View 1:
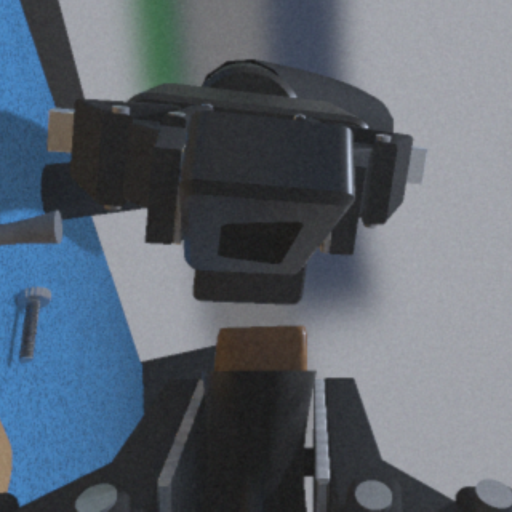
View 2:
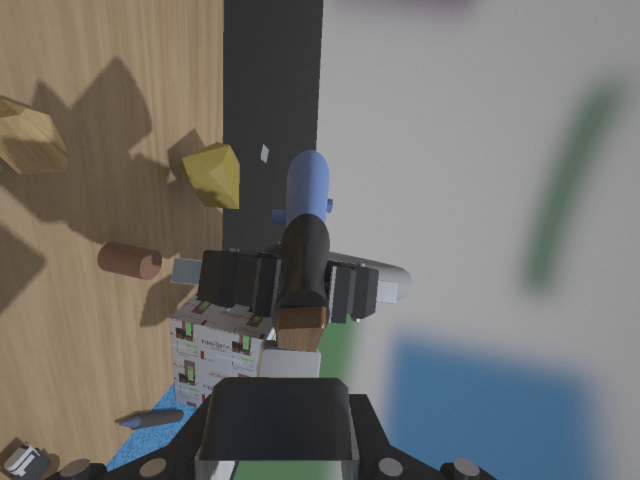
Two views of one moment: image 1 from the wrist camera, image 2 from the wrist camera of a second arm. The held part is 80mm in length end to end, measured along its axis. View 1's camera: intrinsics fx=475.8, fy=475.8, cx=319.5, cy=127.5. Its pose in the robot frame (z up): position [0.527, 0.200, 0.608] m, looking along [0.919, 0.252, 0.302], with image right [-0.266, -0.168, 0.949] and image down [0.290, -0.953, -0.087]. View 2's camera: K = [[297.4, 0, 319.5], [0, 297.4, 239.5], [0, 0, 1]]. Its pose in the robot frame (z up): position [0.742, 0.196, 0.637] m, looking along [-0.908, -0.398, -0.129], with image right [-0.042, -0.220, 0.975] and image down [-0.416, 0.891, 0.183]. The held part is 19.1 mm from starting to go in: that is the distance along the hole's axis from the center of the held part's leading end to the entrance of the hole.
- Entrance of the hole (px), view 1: (255, 243)
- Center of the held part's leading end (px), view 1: (261, 332)
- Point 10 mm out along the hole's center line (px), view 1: (252, 289)
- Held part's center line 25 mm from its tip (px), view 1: (254, 487)
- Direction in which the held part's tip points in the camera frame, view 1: [-0.01, -0.89, 0.46]
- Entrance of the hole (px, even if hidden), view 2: (289, 397)
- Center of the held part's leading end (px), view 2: (298, 340)
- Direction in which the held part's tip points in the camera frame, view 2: [-0.02, 0.83, -0.56]
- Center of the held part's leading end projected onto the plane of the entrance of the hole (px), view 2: (296, 399)
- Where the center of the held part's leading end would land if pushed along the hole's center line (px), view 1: (266, 238)
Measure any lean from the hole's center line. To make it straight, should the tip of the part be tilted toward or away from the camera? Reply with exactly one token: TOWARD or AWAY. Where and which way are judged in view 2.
TOWARD
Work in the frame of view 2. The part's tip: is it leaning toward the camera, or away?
away
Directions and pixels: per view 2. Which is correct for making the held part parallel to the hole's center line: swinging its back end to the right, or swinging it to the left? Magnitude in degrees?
Left, 1°
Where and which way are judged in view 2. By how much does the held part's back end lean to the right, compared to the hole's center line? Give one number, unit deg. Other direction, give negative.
1
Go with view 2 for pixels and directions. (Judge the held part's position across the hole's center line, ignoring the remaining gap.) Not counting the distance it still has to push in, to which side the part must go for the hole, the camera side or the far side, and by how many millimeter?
To the camera side, 4.0 mm.
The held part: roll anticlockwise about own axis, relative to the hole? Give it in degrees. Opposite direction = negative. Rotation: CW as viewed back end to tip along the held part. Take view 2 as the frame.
6
